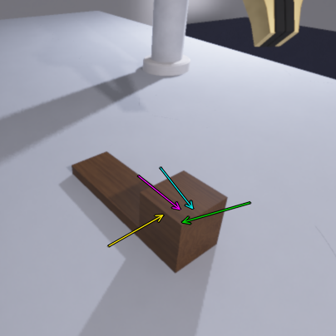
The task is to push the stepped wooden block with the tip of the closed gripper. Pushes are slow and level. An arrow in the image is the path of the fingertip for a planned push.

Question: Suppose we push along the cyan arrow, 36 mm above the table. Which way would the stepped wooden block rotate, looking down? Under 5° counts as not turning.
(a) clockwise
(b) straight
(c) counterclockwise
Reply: a
